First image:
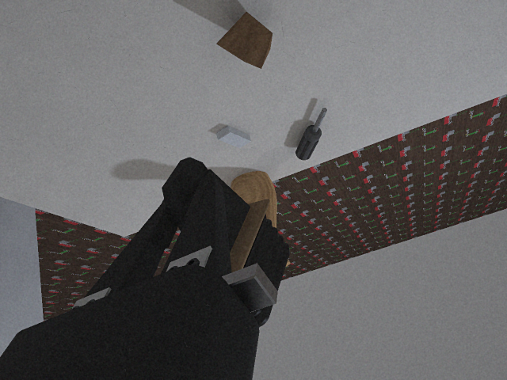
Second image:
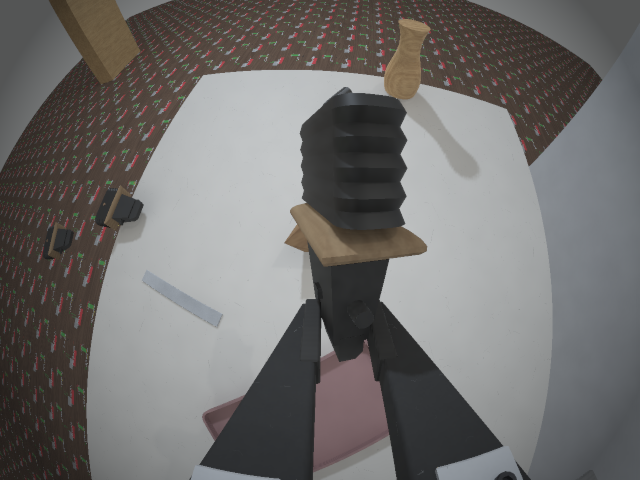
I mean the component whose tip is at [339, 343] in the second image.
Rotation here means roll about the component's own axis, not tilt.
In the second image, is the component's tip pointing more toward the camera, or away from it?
away
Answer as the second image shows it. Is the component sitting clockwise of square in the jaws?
no
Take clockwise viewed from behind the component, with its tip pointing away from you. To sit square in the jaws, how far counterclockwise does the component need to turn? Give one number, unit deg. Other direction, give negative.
-14
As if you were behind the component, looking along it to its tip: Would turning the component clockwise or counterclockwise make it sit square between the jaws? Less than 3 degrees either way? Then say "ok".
clockwise
